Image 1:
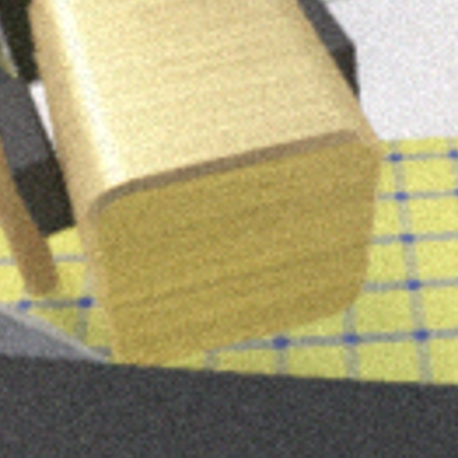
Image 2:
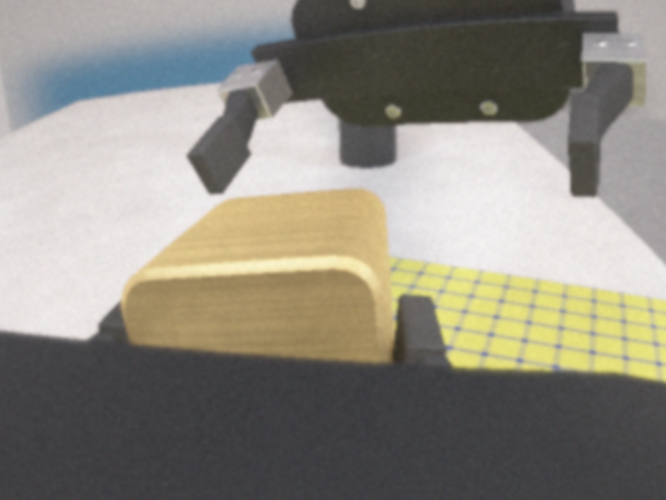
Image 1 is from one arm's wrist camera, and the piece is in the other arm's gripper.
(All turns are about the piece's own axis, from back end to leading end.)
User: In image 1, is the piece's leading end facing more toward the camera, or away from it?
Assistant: Toward

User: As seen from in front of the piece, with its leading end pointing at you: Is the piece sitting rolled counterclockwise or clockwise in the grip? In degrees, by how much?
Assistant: Clockwise, 8 deg

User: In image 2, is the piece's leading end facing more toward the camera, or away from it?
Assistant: Away
